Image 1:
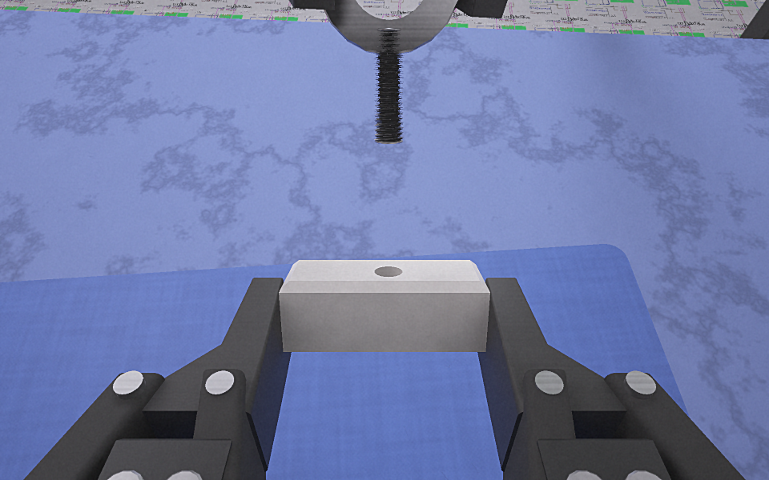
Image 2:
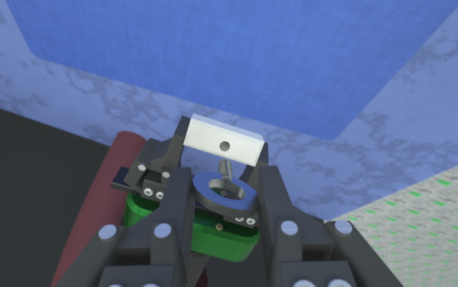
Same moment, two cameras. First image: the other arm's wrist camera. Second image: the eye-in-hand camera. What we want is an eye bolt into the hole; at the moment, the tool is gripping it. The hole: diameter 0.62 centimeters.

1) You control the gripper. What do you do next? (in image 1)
It's lined up and straight, so slide it straight in.
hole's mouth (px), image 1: [388, 271]
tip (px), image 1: [388, 142]
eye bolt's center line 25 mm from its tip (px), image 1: [389, 5]
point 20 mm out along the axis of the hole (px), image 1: [388, 181]
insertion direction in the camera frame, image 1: [0.00, 0.95, 0.31]
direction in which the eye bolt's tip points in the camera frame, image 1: [0.00, 0.95, 0.31]
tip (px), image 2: [225, 164]
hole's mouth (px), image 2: [224, 146]
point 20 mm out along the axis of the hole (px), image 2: [225, 158]
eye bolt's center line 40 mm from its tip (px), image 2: [225, 206]
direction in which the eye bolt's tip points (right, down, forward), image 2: [-0.02, -0.29, 0.96]
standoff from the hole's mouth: 28.1 mm
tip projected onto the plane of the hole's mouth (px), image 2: [224, 146]
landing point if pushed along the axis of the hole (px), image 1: [388, 271]
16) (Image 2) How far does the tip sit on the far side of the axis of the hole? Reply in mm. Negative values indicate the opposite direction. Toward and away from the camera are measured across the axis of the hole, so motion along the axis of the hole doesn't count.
0.0
